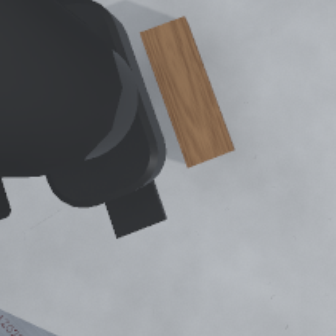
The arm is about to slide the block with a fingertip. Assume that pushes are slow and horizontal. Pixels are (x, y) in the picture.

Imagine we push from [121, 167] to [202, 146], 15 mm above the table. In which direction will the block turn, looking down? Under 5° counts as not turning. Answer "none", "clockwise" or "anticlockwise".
anticlockwise
